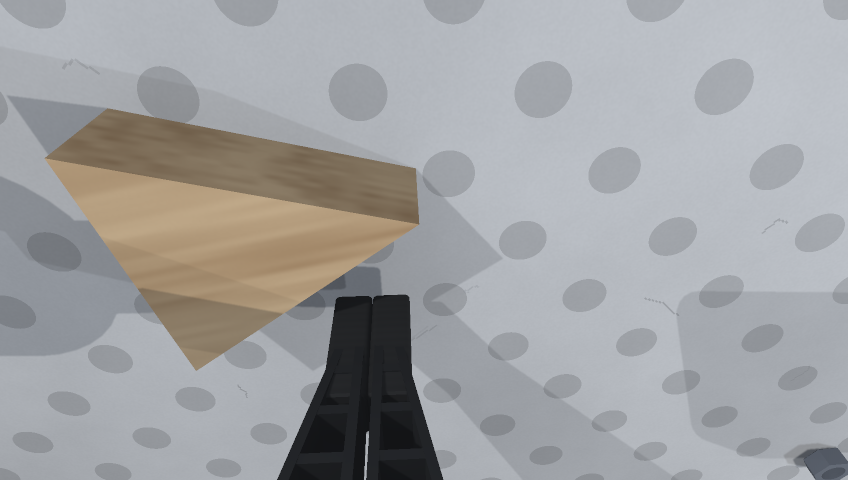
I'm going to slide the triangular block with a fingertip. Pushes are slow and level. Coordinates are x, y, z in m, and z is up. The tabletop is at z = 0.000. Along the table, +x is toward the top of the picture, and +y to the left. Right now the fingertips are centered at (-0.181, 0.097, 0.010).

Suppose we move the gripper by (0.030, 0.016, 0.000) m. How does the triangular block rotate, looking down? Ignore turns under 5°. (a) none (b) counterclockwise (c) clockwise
b

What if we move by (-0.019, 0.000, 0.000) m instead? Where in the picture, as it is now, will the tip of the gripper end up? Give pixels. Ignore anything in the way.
(377, 362)
